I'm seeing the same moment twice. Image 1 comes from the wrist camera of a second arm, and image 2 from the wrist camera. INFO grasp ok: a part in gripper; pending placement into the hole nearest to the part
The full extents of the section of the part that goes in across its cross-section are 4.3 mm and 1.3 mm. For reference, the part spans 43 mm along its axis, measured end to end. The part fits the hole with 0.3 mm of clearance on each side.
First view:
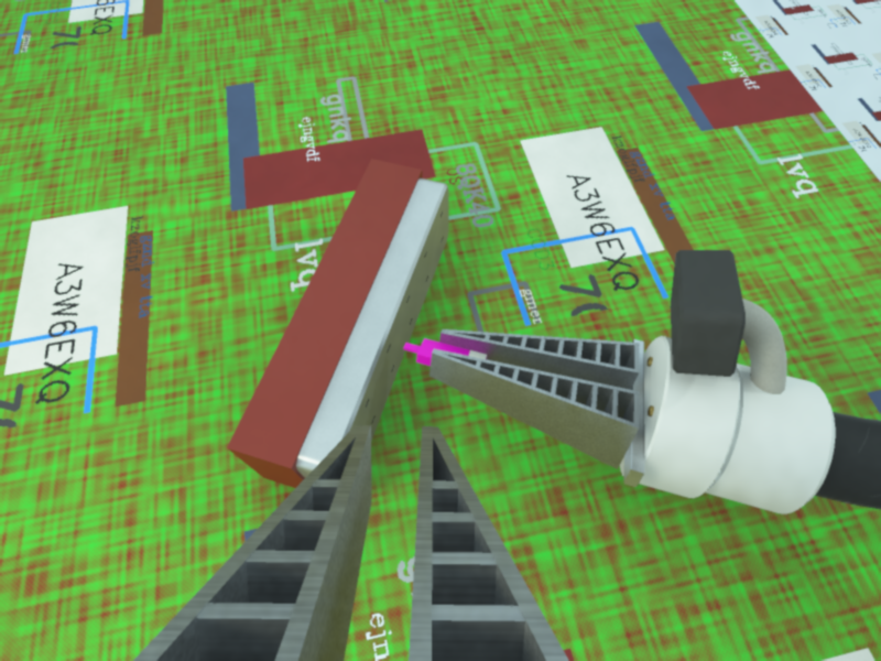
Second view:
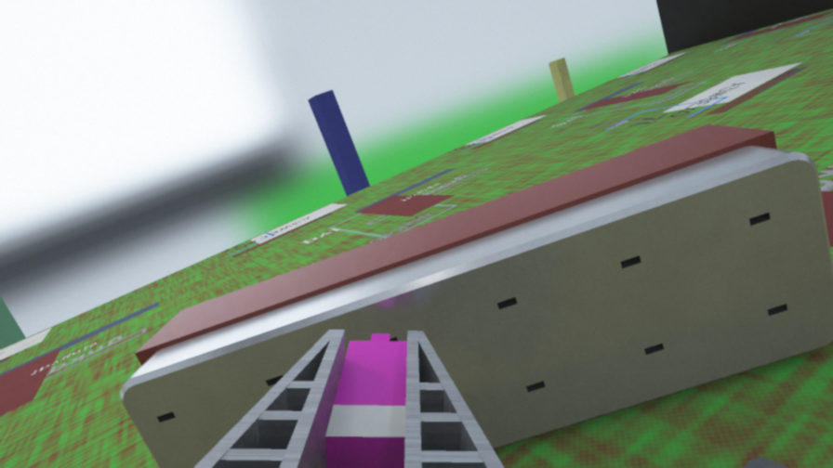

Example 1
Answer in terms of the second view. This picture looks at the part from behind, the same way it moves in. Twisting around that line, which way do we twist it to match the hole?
Counterclockwise.
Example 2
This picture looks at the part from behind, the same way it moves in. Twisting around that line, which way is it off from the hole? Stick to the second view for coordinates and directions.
Clockwise.
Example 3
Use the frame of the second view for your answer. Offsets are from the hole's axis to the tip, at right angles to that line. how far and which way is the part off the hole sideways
2.2 mm left
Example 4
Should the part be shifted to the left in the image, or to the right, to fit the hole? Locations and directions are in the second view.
It should be shifted to the right.
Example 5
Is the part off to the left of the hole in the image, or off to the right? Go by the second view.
It's off to the left.
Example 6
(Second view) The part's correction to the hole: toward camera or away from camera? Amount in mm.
Away from camera, 6.2 mm.
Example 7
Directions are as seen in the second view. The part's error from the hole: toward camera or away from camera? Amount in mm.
Toward camera, 6.2 mm.
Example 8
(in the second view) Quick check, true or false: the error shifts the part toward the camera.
True
